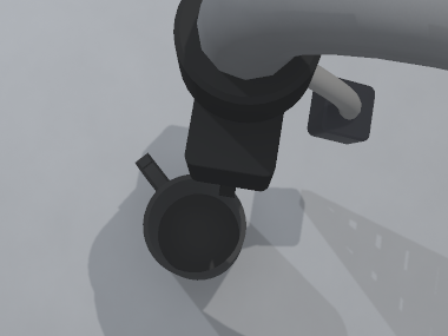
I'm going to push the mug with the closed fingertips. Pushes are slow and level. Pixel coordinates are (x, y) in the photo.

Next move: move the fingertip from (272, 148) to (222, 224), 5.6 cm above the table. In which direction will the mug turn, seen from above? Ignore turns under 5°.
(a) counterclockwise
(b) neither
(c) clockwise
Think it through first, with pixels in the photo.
In the photo, it goes mostly down.
The center of mass is at (191, 224).
The push's line passes right of the center of mass.
Pushing down, right of the center of mass, turns it clockwise.
Answer: c
